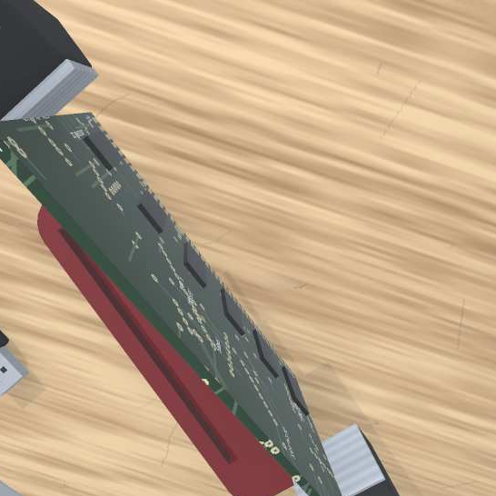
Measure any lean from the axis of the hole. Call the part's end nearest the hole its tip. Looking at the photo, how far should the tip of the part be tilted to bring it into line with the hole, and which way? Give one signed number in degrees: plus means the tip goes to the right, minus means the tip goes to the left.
7.8°
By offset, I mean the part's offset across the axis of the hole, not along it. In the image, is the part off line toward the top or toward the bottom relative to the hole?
Toward the top
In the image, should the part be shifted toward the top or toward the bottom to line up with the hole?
Toward the bottom
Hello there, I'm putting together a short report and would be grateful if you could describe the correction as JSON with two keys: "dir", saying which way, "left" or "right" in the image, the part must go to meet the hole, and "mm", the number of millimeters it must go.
{"dir": "left", "mm": 17.7}
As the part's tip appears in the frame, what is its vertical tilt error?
Tip tilted up
